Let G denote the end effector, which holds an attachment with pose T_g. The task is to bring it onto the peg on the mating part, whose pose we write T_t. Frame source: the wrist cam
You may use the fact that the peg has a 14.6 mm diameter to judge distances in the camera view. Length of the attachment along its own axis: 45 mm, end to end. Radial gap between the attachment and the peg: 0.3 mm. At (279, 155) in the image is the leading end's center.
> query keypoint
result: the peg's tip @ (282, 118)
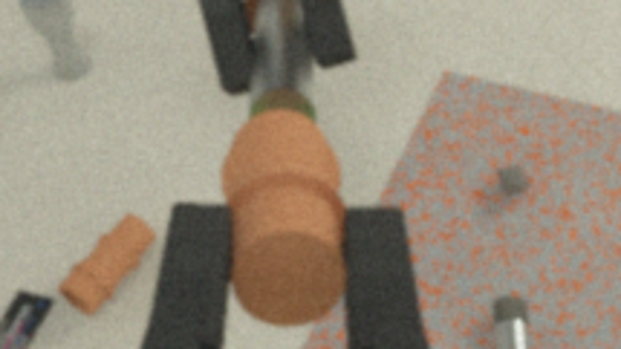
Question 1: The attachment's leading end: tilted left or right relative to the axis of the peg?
Left

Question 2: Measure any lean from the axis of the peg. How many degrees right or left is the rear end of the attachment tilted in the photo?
2° right.

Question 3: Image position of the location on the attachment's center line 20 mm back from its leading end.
(283, 203)

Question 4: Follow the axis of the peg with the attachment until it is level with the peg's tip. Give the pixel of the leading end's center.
(279, 109)

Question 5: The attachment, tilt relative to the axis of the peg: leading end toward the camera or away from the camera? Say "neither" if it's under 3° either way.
Away

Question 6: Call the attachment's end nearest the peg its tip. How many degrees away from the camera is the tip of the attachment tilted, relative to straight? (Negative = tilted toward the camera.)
5°

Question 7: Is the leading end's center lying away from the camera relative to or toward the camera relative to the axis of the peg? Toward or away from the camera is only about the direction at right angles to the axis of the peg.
Toward

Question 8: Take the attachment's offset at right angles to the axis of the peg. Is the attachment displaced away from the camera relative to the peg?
No

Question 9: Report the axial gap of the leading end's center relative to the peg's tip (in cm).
1.98 cm

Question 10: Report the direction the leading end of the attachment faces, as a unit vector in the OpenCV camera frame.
[-0.07, -0.48, 0.88]

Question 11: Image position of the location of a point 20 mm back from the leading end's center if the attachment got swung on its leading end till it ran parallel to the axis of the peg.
(278, 211)

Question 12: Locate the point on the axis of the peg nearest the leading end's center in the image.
(282, 165)

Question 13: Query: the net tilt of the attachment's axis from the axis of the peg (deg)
5°
